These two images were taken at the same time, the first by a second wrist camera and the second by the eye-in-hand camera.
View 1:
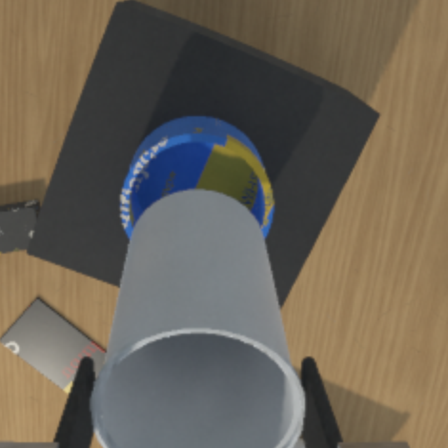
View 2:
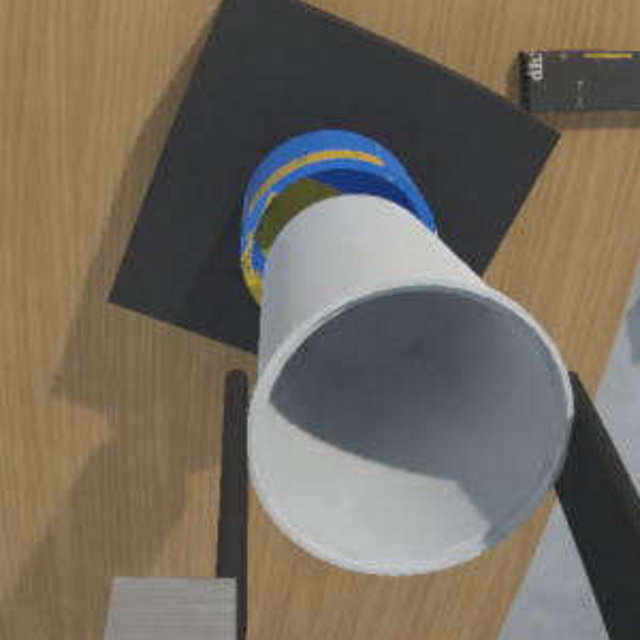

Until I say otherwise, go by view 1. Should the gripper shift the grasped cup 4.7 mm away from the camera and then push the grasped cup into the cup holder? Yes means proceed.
No. That move goes the wrong way. Swing the grasped cup's back end 7.1° toward the camera, pivoting on its tip. Shift the grasped cup 4.7 mm toward the camera. Then guide it straight in.
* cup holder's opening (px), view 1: (197, 208)
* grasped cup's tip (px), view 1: (197, 251)
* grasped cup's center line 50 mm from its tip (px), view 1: (197, 340)
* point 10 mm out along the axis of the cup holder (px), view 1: (197, 216)
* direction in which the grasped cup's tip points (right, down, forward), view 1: [0.00, -0.60, 0.80]
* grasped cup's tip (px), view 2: (354, 284)
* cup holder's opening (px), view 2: (340, 253)
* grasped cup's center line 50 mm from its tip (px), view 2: (385, 362)
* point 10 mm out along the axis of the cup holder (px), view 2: (344, 267)
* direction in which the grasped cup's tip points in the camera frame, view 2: [0.00, -0.43, 0.90]
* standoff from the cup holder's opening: 32.0 mm
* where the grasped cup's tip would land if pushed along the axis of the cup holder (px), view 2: (341, 238)
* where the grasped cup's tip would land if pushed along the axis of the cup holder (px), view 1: (197, 220)
